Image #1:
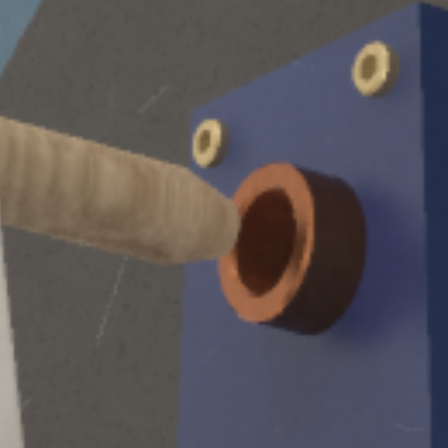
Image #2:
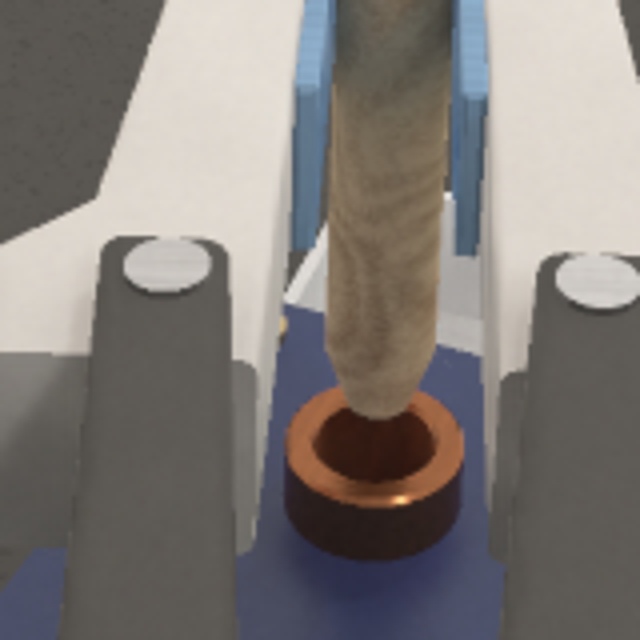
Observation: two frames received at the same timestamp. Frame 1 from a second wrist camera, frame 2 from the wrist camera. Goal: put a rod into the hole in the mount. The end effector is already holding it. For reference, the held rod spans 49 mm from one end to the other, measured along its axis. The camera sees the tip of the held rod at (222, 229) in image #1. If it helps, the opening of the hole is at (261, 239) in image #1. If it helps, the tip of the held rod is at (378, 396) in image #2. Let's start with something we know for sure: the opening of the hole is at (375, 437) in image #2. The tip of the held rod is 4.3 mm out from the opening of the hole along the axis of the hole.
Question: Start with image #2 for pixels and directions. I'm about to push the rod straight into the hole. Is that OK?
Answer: Yes. It's lined up and straight, so slide it straight in.
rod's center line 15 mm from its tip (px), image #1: (82, 191)
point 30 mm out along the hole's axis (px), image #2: (388, 132)
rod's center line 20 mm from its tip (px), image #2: (386, 193)
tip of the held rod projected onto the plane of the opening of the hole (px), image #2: (376, 437)
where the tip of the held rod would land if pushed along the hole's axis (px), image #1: (262, 239)
